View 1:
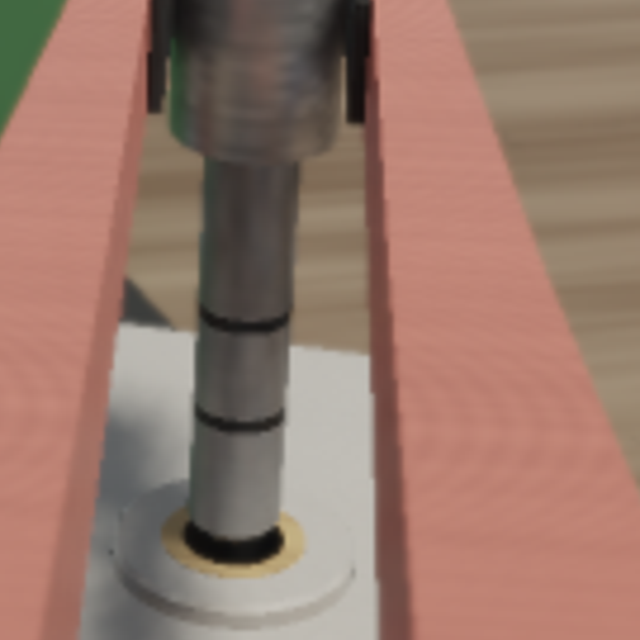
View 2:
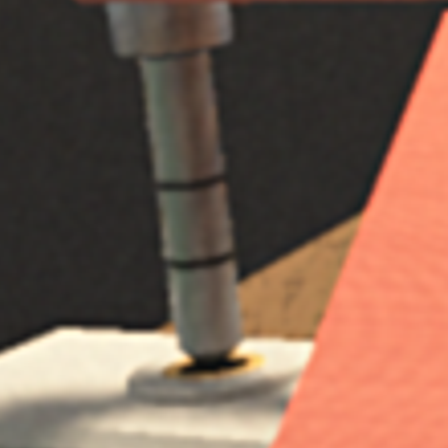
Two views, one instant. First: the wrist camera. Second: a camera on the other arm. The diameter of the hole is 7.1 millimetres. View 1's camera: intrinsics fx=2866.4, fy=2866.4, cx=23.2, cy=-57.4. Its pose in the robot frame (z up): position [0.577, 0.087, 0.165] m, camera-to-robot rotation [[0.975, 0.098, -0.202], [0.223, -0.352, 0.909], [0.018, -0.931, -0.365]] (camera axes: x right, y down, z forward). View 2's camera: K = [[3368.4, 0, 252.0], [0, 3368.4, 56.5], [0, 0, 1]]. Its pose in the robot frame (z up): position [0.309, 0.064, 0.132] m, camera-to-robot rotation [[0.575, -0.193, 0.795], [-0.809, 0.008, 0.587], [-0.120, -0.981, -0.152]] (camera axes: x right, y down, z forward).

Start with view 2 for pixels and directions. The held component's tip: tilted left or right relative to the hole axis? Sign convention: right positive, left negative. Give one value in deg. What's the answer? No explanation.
0
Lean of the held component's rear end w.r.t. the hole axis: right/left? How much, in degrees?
0°
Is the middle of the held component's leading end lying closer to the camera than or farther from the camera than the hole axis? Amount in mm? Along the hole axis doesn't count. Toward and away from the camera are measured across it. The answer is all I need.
0.1 mm closer
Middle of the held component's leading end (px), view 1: (233, 523)
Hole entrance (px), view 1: (233, 537)
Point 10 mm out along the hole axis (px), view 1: (240, 411)
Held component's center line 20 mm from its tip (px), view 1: (246, 264)
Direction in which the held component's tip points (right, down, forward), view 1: [-0.02, 0.93, 0.36]
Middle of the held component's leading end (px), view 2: (212, 354)
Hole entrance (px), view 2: (213, 365)
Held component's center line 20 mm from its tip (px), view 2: (186, 148)
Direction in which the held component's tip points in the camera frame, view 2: [0.12, 0.98, 0.15]
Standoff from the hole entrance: 1.2 mm
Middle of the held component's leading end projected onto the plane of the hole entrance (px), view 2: (213, 366)
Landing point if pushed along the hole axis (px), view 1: (232, 538)
